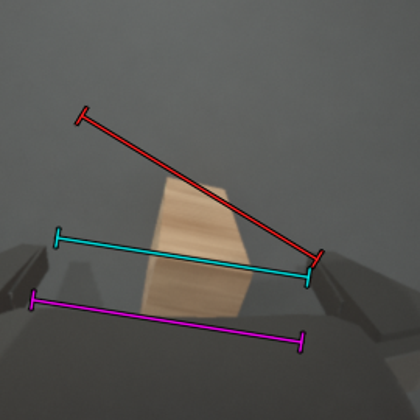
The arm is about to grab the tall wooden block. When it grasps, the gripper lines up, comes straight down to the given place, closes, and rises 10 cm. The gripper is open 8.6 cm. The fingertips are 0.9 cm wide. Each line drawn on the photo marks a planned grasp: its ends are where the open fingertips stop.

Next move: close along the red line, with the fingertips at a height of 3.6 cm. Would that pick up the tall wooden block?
No
